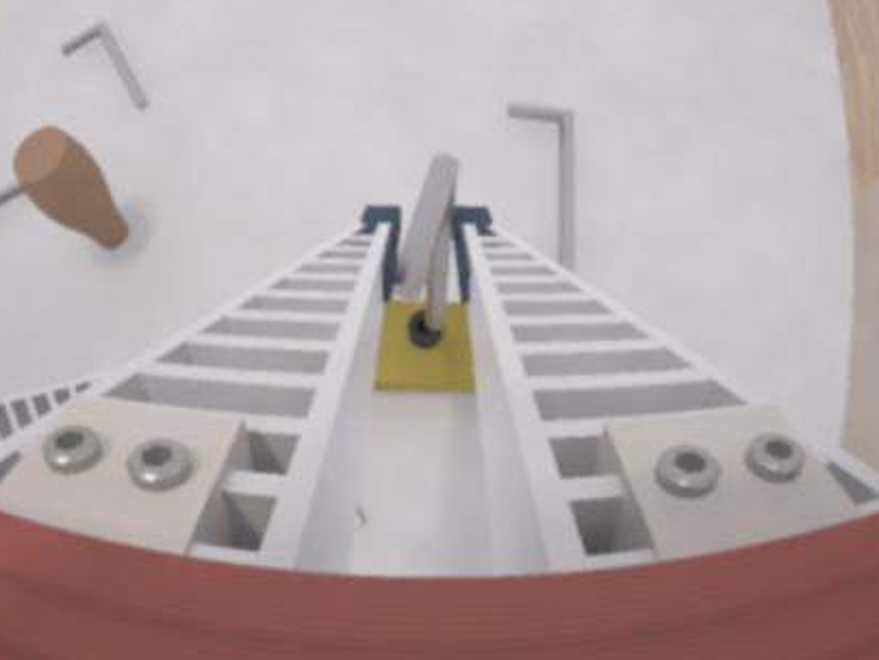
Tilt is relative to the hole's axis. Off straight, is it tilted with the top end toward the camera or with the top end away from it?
Top away
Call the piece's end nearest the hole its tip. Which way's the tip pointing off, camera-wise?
Toward the camera.
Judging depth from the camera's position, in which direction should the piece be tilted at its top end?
Toward the camera's position
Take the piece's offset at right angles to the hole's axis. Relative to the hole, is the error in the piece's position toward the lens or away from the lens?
Toward the lens
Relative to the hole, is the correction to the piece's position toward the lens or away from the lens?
Away from the lens
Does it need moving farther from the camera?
Yes.
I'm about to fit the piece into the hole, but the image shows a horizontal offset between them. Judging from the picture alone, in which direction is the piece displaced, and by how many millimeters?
Right, 3 mm.
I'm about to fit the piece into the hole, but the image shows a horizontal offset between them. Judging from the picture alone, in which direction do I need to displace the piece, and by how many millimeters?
Left, 3 mm.
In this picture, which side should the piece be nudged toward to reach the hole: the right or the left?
It should be nudged toward the left.
